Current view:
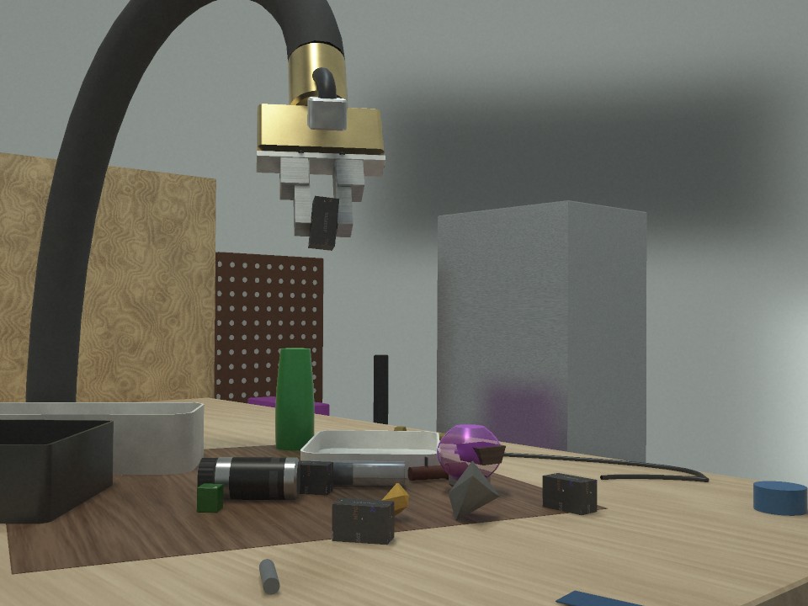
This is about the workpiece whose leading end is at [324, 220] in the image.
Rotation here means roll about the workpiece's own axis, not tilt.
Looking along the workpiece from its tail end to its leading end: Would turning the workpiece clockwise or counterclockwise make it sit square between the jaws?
Clockwise
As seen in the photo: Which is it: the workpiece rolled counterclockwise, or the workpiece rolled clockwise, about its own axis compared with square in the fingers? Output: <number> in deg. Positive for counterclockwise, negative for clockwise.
-5.4
